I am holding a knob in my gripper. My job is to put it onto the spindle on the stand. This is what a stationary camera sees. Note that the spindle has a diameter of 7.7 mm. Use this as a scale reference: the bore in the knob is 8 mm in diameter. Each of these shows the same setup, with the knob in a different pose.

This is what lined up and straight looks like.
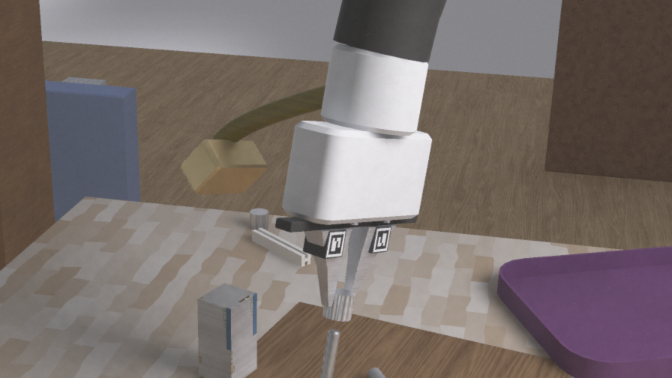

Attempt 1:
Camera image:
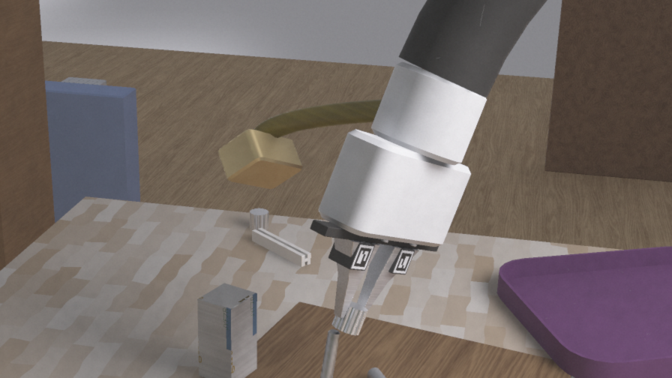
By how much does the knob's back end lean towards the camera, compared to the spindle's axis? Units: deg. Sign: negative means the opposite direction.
-2.0
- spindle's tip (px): (334, 330)
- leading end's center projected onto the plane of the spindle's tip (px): (344, 333)
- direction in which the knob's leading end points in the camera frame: [-0.36, 0.93, 0.11]

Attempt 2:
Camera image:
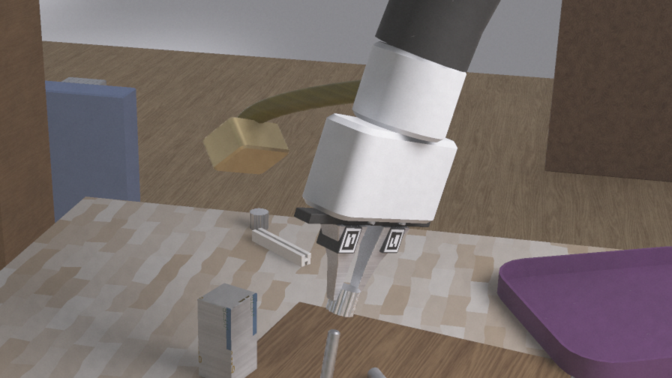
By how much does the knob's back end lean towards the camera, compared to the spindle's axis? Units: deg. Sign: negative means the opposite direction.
1.0
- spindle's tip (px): (334, 330)
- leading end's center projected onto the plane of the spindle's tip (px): (336, 330)
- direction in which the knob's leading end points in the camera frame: [-0.30, 0.94, 0.16]

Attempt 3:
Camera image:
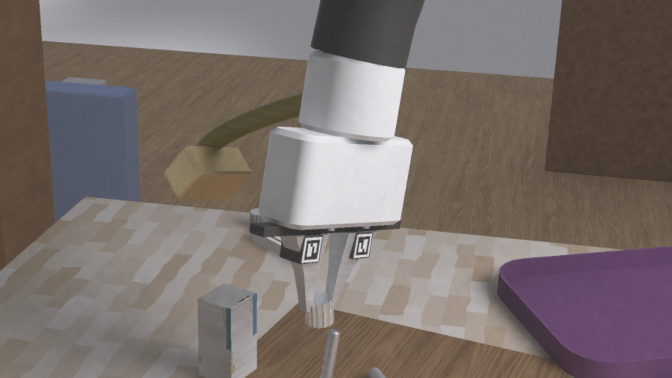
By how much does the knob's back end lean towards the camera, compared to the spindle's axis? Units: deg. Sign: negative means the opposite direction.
11.7
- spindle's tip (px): (334, 330)
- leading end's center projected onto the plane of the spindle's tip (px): (319, 326)
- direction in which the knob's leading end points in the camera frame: [0.03, 0.94, 0.33]

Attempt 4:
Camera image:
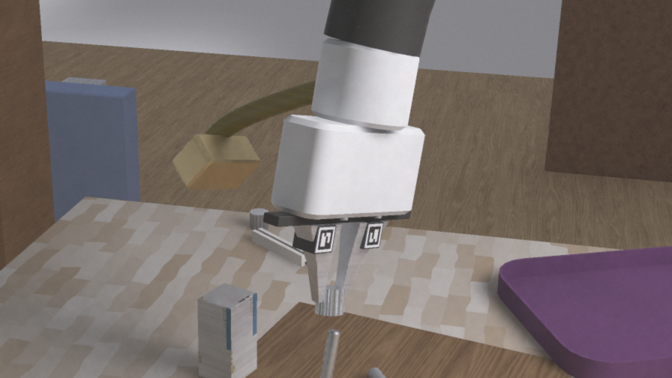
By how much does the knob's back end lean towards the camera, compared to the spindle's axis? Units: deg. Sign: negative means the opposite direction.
-3.9
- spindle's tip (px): (334, 330)
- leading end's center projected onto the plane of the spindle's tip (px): (326, 331)
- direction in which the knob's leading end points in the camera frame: [-0.06, 1.00, 0.08]

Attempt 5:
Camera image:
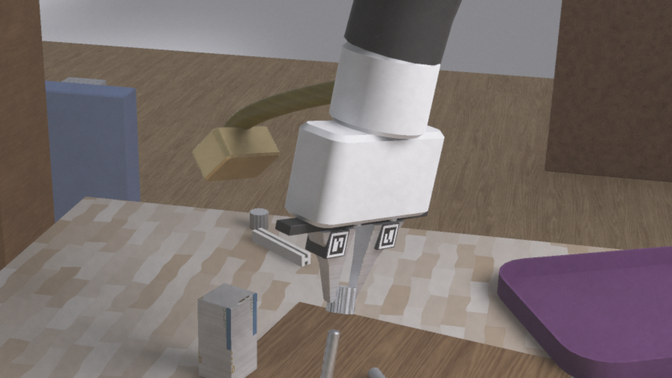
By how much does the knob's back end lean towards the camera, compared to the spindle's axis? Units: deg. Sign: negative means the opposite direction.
-9.6
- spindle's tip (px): (334, 330)
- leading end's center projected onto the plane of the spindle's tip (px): (336, 330)
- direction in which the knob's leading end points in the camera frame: [-0.12, 0.99, -0.02]

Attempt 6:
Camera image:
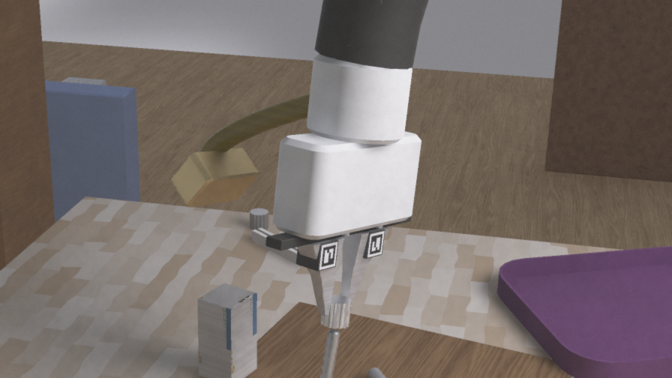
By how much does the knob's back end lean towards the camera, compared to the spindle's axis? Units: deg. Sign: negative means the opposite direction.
4.0
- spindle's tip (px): (334, 330)
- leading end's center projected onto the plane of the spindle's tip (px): (333, 329)
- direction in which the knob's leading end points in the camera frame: [-0.11, 0.97, 0.21]

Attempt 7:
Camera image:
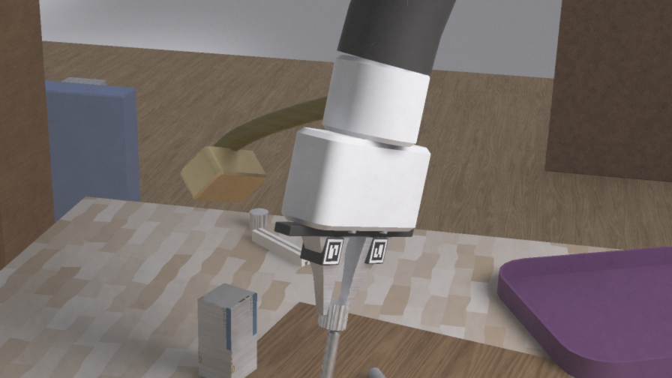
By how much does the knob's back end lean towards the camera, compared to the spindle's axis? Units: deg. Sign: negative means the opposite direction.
0.0
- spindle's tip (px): (334, 330)
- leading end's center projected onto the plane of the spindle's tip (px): (331, 329)
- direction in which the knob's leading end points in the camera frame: [-0.17, 0.98, 0.14]
